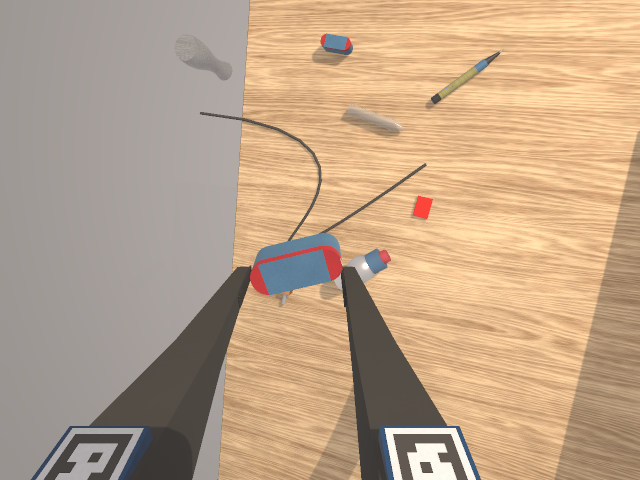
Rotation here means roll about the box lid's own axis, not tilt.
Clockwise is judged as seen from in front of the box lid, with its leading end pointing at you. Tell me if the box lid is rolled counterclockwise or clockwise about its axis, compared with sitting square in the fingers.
clockwise

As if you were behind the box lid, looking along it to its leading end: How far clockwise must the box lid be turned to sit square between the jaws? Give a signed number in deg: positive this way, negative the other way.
15

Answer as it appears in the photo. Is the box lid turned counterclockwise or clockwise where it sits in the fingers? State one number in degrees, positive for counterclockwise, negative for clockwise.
15

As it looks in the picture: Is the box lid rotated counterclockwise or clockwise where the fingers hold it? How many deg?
counterclockwise, 15°
